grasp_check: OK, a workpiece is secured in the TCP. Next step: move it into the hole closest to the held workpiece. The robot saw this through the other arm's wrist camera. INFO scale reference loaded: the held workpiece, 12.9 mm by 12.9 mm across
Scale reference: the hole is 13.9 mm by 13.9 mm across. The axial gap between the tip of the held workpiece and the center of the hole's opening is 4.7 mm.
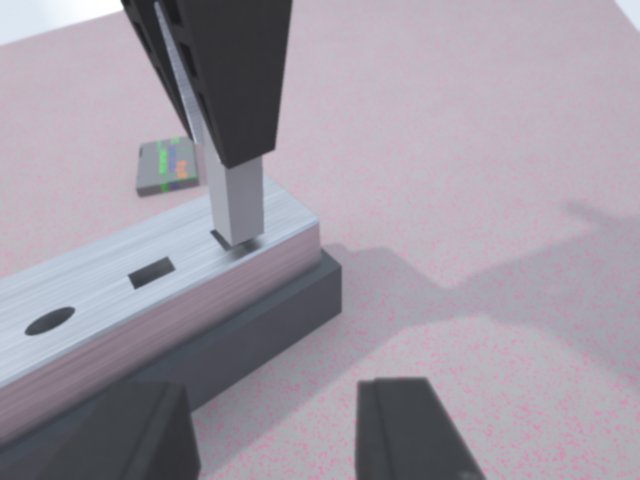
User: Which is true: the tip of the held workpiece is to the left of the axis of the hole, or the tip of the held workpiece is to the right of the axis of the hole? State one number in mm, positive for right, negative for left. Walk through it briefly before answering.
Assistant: Tip at (239, 230), hole at (234, 233)
Gap along the axis ≈ 4.7 mm
Pushed straight in, it lands at (241, 239)
Its miss has a component of 5.2 px right
Scale that way ≈ 2.77 px/mm
Offset = 5.2 / 2.77 = 1.9 mm
So: 1.9
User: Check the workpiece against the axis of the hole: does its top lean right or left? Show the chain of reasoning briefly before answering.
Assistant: Tip at (239, 230)
20 mm back along its center line: (235, 181)
If it were straight, that would be at (227, 183)
The difference has a component of 8.3 px right
At about 3.18 px/mm, that's 8.3 / 3.18 = 2.6 mm
Its top leans asin(2.6 / 20) = 7° that way, so its tip points left
So: Right
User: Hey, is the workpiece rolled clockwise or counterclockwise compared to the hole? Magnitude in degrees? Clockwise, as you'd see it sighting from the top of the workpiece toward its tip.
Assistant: 3° counterclockwise
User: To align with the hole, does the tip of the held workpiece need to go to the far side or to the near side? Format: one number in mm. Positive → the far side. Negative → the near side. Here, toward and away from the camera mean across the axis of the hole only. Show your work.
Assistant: Tip at (239, 230), hole at (234, 233)
Gap along the axis ≈ 4.7 mm
Pushed straight in, it lands at (241, 239)
Its miss has a component of 8.2 px to the near side
Scale that way ≈ 1.76 px/mm
Offset = 8.2 / 1.76 = 4.7 mm
So: 4.7
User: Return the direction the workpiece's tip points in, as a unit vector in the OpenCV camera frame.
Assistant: [-0.08, 0.78, 0.63]
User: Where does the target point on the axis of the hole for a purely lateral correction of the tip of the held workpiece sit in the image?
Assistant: (231, 223)
